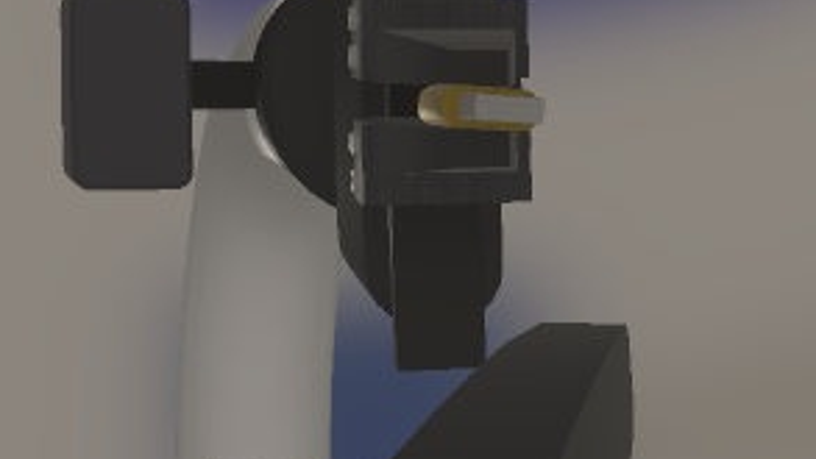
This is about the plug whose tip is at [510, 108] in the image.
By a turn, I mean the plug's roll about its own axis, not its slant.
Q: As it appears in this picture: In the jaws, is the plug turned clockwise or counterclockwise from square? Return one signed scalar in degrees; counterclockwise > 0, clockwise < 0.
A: -5
